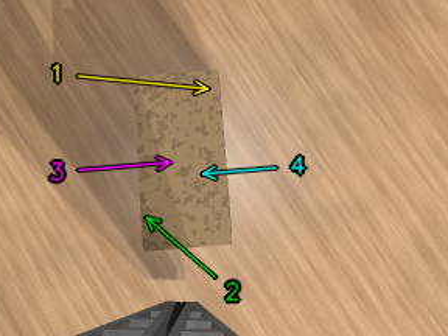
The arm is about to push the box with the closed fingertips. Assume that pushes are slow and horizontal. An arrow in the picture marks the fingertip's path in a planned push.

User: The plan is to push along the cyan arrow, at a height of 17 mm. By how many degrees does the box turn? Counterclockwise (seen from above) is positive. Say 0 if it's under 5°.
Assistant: -16
